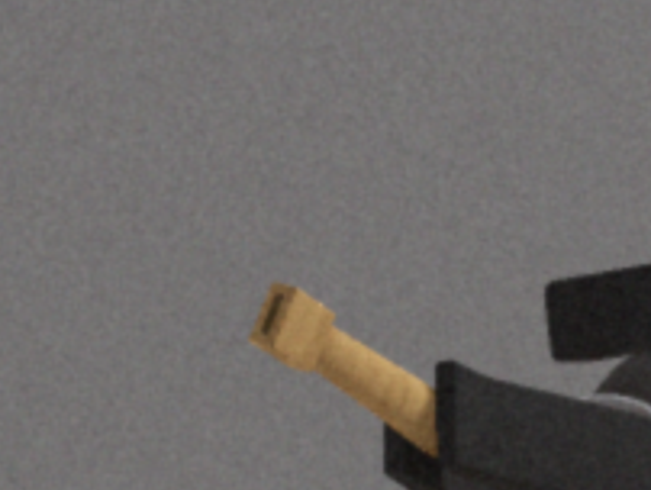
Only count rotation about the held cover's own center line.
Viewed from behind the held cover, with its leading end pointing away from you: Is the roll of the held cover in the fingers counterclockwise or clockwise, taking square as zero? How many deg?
23° counterclockwise
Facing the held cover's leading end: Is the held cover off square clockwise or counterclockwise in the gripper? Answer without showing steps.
Clockwise
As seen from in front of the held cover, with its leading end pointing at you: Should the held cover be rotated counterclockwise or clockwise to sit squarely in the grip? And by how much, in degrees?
23° counterclockwise
